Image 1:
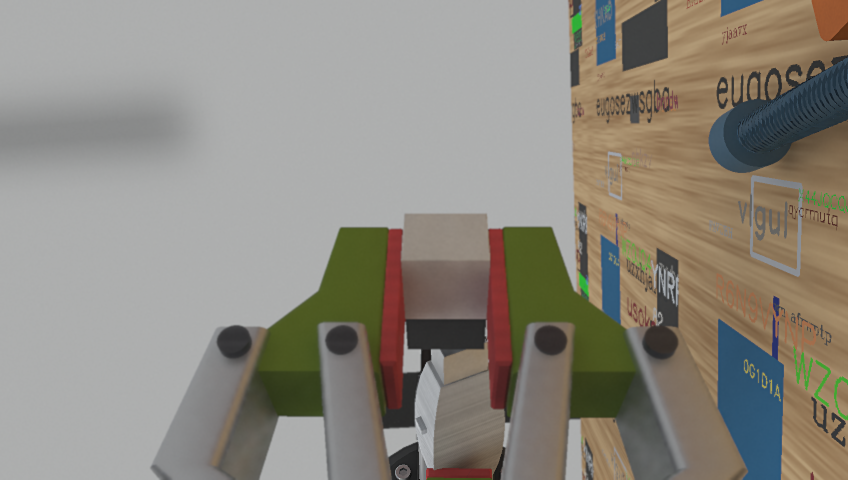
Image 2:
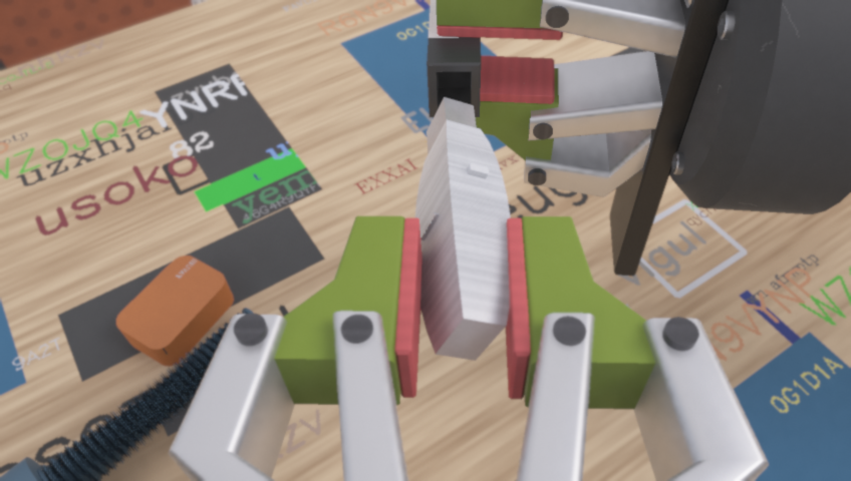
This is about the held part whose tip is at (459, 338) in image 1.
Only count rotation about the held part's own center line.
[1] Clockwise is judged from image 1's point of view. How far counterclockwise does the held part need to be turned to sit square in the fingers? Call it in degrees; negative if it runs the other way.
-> -24
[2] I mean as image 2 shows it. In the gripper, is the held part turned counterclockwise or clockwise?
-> clockwise
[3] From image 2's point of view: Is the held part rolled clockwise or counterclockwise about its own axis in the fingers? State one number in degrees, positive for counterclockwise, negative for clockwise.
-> -24
